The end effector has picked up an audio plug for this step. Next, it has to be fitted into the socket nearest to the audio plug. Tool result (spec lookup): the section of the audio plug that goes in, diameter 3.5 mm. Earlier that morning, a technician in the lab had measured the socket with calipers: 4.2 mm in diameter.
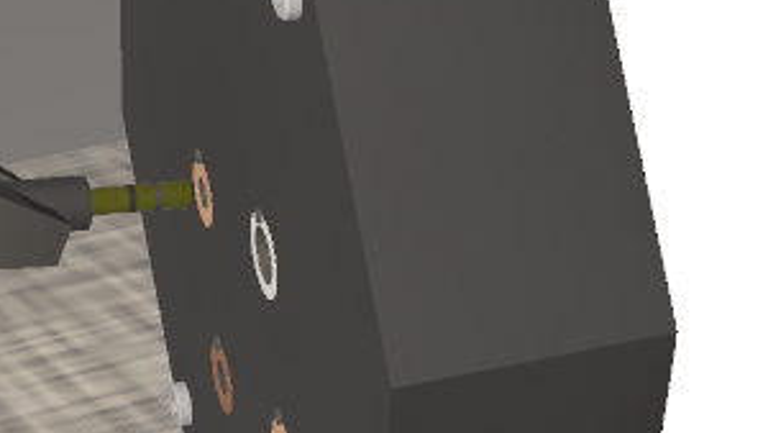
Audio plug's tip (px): x=191, y=193
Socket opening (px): x=203, y=192
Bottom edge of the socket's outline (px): x=205, y=209
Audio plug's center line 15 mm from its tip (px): x=76, y=203
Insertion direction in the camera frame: [0.95, -0.16, 0.28]
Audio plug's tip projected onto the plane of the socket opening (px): x=203, y=191
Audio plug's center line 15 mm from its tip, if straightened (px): x=74, y=213
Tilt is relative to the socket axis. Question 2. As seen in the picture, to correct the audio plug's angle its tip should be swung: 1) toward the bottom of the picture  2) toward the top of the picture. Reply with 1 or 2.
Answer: 2
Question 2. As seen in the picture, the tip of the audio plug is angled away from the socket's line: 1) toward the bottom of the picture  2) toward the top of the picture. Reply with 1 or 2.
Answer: 1
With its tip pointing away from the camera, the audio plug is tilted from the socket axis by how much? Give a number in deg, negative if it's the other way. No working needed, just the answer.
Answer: 6.7
